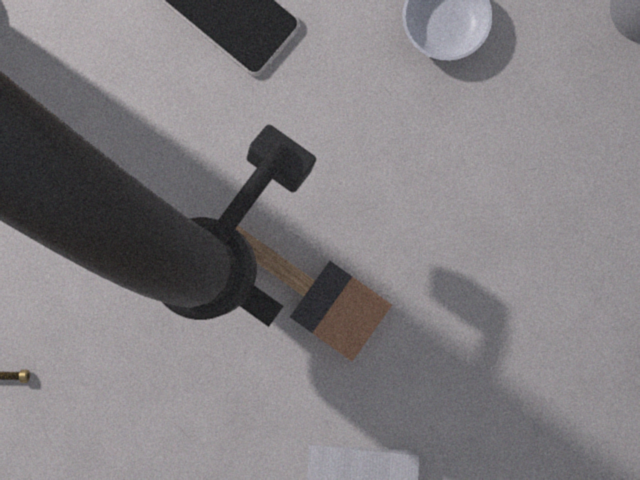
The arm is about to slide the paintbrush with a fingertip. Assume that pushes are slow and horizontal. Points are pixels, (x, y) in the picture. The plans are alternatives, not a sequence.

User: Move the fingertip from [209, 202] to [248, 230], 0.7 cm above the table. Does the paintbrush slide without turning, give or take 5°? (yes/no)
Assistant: yes

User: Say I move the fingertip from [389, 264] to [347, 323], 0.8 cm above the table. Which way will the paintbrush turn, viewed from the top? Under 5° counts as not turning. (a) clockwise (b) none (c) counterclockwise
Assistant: a

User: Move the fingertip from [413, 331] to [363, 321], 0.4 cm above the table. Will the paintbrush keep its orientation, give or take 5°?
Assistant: Yes

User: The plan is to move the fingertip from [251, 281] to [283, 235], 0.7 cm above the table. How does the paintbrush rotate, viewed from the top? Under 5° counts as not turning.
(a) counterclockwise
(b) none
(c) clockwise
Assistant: c

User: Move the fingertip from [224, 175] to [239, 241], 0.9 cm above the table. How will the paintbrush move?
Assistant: It slides, and turns counterclockwise by about 10° (seen from above).

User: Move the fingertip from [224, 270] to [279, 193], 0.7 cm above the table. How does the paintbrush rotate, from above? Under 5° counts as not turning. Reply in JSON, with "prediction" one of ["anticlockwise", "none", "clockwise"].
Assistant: {"prediction": "clockwise"}

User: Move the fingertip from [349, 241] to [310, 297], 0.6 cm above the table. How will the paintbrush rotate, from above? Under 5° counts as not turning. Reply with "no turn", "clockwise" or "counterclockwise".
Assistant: no turn

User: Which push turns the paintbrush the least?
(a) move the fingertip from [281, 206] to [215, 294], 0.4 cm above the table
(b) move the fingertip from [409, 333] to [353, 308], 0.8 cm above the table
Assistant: (b)

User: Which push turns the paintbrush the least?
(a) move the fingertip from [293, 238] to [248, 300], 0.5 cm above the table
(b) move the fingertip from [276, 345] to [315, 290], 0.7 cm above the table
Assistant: (b)

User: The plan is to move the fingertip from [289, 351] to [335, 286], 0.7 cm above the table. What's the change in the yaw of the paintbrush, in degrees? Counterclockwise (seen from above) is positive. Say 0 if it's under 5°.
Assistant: 17
